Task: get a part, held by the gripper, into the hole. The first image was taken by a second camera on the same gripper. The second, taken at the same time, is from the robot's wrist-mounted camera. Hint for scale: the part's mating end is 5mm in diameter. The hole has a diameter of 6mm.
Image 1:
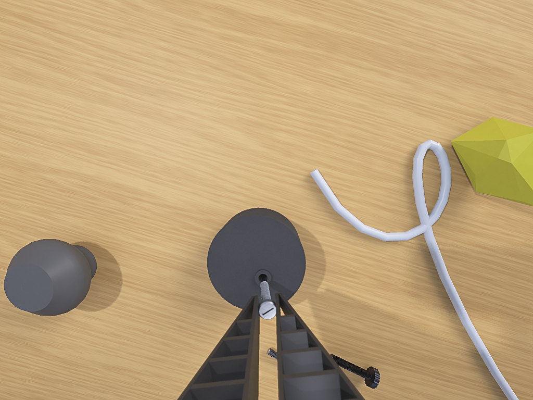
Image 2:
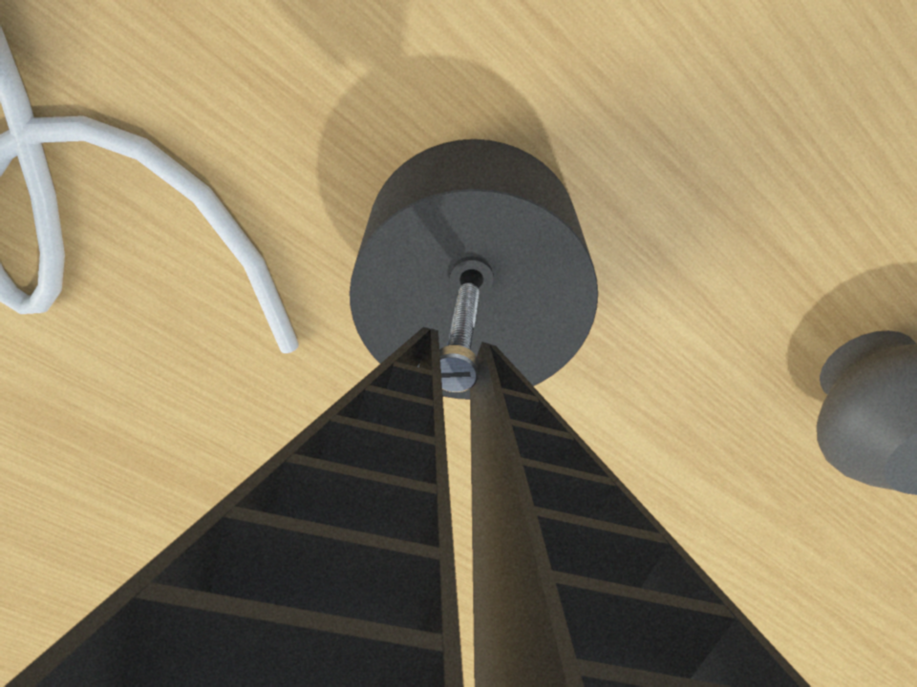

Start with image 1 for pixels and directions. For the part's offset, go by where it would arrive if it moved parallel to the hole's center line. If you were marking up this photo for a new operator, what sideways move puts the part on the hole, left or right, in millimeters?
Left, 1 mm

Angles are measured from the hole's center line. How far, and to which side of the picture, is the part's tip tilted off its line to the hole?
5.2° to the left

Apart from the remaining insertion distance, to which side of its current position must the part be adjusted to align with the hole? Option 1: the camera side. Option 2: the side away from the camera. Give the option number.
1

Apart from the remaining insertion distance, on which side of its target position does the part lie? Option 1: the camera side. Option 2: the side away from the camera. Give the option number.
2

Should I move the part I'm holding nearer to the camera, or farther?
I should move it nearer.
